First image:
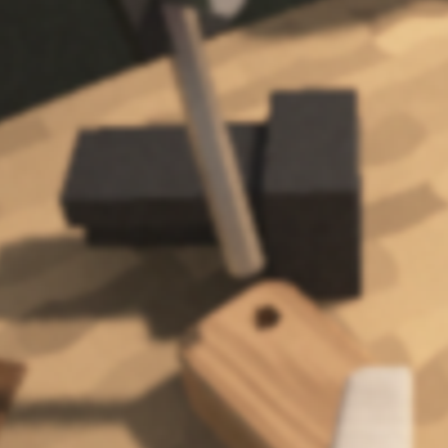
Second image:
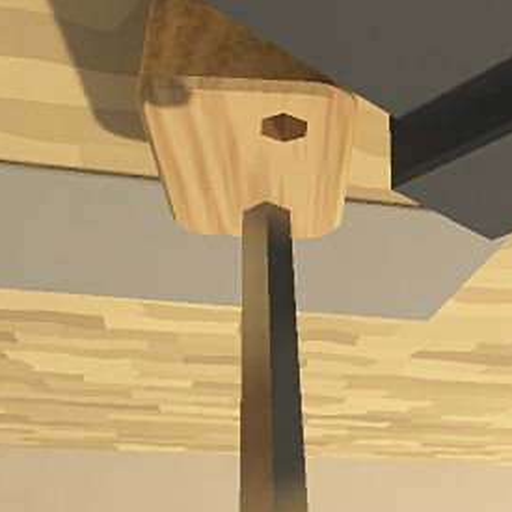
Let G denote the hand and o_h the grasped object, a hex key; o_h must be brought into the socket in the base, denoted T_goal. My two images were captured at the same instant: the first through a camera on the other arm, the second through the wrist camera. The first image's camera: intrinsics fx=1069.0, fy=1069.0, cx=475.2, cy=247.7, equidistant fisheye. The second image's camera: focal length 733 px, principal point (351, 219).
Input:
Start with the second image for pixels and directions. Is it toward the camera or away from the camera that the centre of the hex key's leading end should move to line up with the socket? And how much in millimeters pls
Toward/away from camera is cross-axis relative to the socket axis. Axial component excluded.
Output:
Away, 1.7 mm

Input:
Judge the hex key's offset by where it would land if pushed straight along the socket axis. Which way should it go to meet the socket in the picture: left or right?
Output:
Right

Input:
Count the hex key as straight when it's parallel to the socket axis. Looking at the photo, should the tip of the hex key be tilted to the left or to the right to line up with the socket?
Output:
To the right.

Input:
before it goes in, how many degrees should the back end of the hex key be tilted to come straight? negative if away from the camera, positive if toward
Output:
-20.6°

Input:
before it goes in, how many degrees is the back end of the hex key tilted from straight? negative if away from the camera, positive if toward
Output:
+20.6°

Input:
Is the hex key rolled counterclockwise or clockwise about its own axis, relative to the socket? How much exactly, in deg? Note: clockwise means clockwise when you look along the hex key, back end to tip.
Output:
0.0°
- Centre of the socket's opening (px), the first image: (265, 317)
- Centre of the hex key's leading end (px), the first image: (246, 269)
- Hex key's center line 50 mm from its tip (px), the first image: (196, 89)
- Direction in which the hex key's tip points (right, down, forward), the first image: [0.15, 0.86, 0.48]
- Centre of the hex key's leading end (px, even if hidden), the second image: (266, 218)
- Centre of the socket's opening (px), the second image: (283, 128)
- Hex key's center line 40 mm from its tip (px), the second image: (271, 431)
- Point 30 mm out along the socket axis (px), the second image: (276, 281)
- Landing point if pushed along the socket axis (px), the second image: (272, 122)
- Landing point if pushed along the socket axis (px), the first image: (255, 317)

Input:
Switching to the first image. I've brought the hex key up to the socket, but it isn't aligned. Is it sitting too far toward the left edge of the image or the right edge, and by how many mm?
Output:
The left edge, 2.7 mm
